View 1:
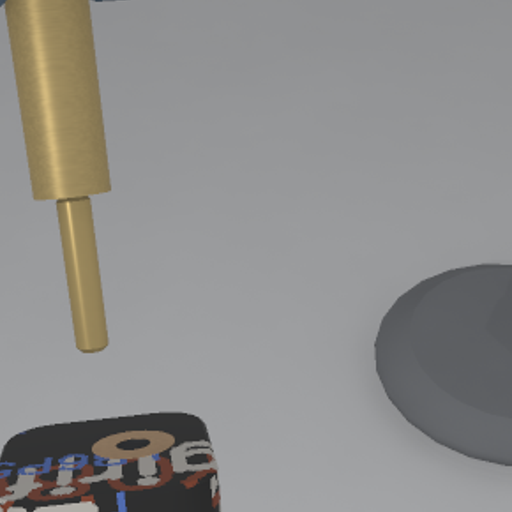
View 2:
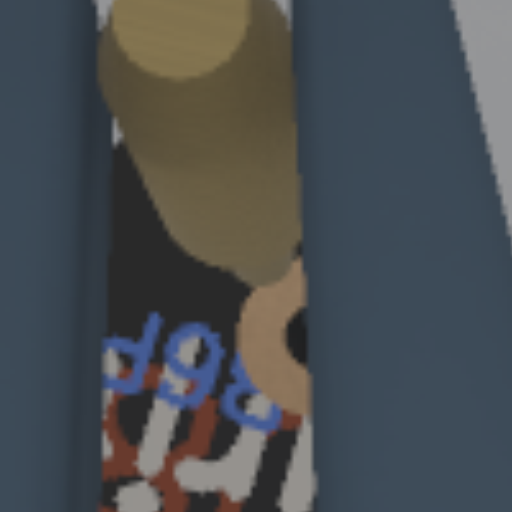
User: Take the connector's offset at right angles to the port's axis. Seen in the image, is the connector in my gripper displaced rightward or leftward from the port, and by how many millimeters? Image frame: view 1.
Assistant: Leftward, 3.4 mm
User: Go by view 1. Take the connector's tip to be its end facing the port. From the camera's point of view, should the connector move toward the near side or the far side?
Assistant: Toward the near side.
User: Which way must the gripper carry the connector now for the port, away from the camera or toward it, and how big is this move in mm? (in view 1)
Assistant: Toward the camera, 2.0 mm.
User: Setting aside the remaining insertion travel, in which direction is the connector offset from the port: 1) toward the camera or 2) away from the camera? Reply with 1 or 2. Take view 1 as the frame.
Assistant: 2
